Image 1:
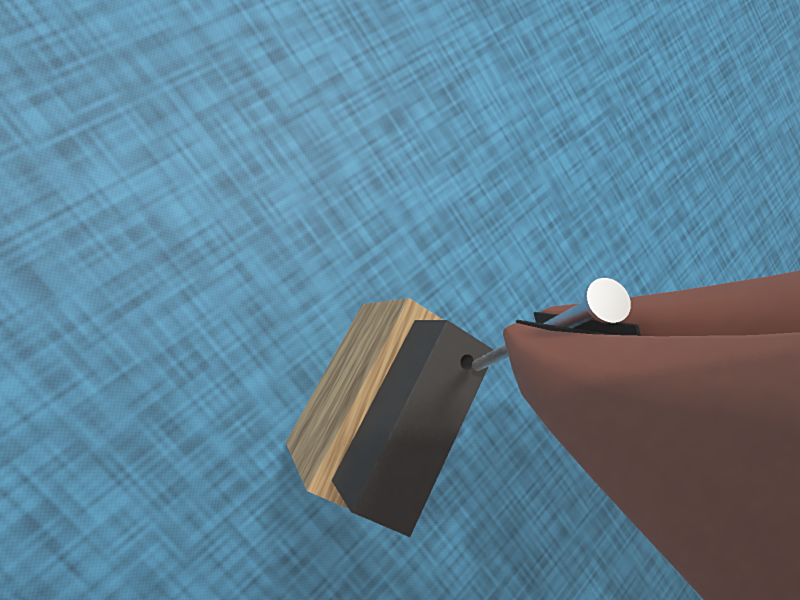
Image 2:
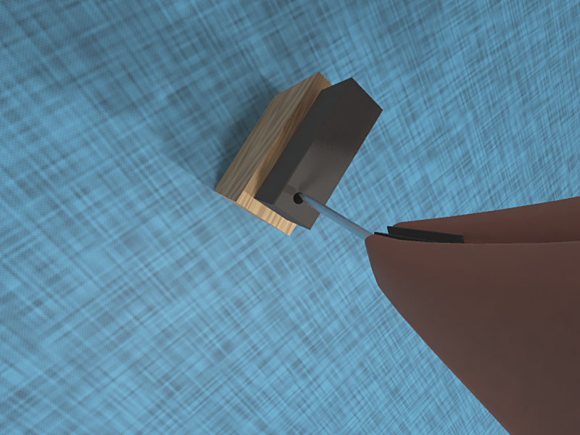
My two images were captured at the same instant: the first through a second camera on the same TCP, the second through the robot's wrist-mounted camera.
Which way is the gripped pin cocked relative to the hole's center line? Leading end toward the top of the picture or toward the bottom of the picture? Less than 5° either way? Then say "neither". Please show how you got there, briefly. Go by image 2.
Leading end at (299, 194)
30 mm back along its center line: (350, 226)
If it were straight, that would be at (339, 203)
The difference has a component of 19.7 px toward the bottom of the picture
At about 3.03 px/mm, that's 19.7 / 3.03 = 6.5 mm
Its rear end leans asin(6.5 / 30) = 13° that way, so its leading end points toward the top of the picture
So: up
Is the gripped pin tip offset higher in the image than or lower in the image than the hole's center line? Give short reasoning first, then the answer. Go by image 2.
Leading end at (299, 194), hole at (298, 198)
Gap along the axis ≈ 1.9 mm
Pushed straight in, it lands at (297, 194)
Its miss has a component of 3.7 px toward the top of the picture
Scale that way ≈ 2.41 px/mm
Offset = 3.7 / 2.41 = 1.5 mm
So: higher
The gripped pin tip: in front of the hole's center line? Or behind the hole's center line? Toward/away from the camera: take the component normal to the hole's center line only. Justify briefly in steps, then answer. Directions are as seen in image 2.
Image 2: leading end at (299, 194), hole at (298, 198)
Image 1: leading end at (472, 367), hole at (467, 362)
Let g be the gap along the axis, d the offset away from image 2's camera, and s the offset downward in image 2
s ≈ -1.6 mm
In image 2 it looks -0.1 mm out along the axis: 0.44 g + 0.9 d + 0.01 s = -0.1
In image 1 it looks 1.8 mm out along the axis: 0.52 g - 0.86 d - 0.01 s = 1.8
Solving: g = 1.8 mm, d = -1.0 mm
So: in front
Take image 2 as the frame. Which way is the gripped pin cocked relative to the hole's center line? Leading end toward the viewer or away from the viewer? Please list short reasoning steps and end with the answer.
Leading end at (299, 194)
30 mm back along its center line: (350, 226)
If it were straight, that would be at (339, 203)
The difference has a component of 19.4 px away from the viewer
At about 2.51 px/mm, that's 19.4 / 2.51 = 7.7 mm
Its rear end leans asin(7.7 / 30) = 15° that way, so its leading end points toward the viewer
So: toward
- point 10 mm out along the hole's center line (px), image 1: (484, 365)
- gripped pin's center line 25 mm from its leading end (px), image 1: (501, 353)
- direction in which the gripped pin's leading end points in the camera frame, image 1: [-0.15, 0.30, 0.94]
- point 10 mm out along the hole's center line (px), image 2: (309, 201)
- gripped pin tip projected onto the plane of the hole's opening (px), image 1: (469, 367)
